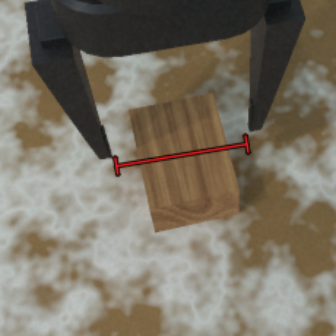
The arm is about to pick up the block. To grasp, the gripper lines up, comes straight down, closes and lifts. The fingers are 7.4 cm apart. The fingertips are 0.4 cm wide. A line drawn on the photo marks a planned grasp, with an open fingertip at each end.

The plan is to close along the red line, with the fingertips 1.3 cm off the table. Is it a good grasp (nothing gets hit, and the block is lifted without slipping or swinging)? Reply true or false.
true
